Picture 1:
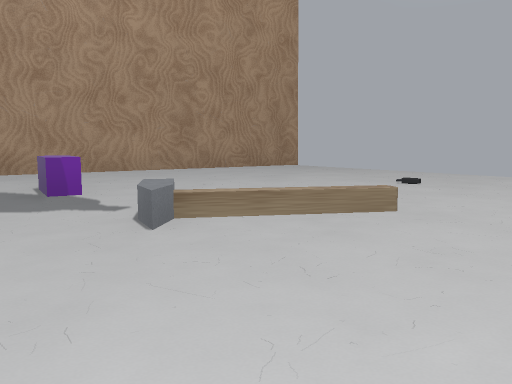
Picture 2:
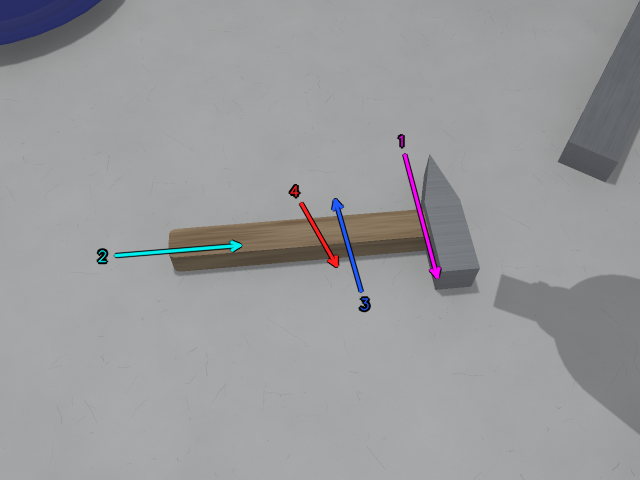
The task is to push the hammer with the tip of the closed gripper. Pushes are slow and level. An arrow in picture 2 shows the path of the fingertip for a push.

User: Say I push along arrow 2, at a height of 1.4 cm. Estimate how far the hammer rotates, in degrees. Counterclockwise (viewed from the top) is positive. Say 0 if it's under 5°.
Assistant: 0

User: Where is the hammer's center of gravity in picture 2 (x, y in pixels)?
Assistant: [428, 231]
